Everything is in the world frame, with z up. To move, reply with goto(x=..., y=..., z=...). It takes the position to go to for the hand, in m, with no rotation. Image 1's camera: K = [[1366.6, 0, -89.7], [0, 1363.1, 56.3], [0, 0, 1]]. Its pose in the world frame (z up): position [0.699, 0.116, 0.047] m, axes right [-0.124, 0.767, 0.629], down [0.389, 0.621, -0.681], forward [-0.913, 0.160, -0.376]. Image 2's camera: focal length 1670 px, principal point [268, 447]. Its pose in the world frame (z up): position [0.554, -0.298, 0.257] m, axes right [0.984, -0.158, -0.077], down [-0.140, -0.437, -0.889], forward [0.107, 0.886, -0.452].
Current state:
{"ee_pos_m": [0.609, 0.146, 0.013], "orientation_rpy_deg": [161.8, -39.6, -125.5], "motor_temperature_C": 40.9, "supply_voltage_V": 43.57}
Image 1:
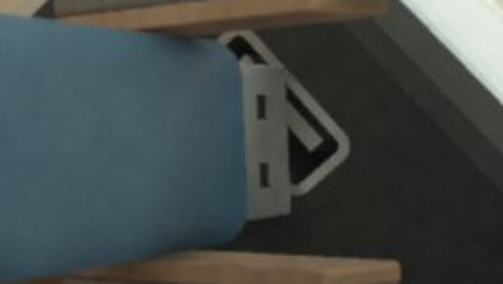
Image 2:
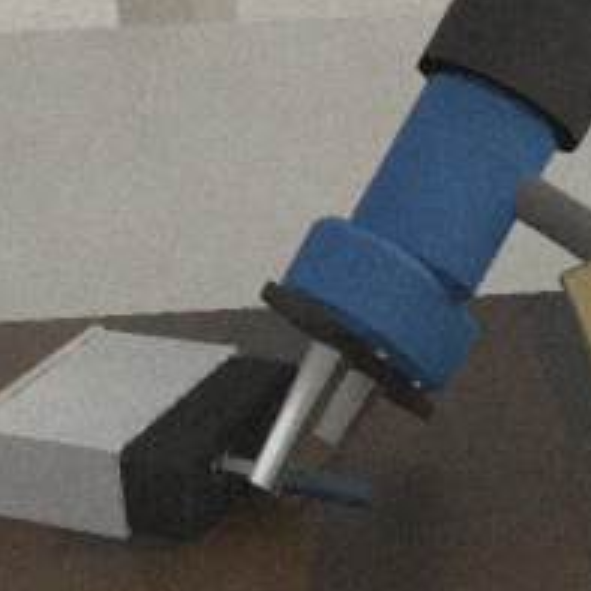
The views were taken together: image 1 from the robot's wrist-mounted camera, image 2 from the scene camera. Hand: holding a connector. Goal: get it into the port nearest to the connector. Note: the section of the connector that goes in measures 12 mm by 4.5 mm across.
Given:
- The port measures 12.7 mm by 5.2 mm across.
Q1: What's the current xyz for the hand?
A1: [0.609, 0.146, 0.013]
